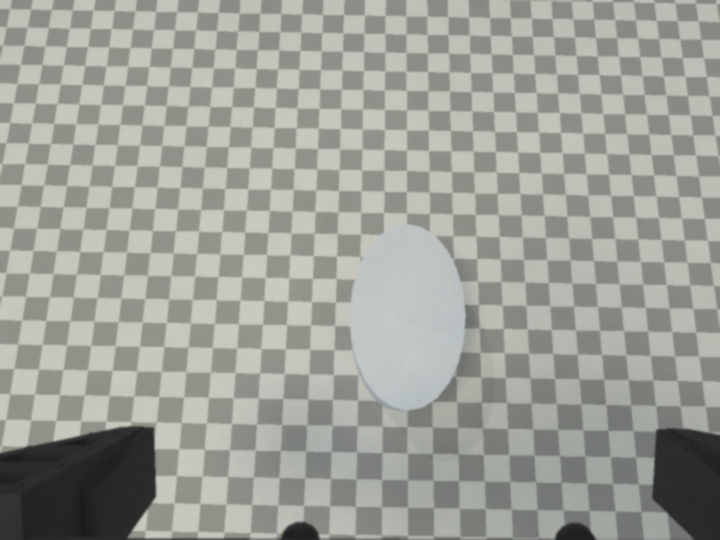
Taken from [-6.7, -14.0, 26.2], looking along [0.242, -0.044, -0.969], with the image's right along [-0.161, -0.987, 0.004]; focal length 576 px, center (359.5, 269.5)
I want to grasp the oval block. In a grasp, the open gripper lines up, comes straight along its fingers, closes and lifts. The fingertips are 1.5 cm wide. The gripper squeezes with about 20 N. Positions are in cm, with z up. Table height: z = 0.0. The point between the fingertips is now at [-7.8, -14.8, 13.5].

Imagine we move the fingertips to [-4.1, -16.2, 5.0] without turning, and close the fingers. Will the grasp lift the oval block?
No

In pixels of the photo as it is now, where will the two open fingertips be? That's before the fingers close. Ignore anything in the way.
[264, 334] and [547, 335]

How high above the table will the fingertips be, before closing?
5.0 cm

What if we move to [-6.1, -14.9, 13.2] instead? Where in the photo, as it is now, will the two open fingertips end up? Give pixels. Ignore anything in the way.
[157, 383] and [626, 385]

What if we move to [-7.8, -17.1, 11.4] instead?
[279, 439] and [699, 440]

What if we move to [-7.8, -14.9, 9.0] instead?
[212, 449] and [577, 451]

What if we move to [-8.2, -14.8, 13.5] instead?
[157, 481] and [658, 483]

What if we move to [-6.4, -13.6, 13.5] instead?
[94, 407] and [580, 409]

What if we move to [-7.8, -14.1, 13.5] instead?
[121, 467] and [619, 469]
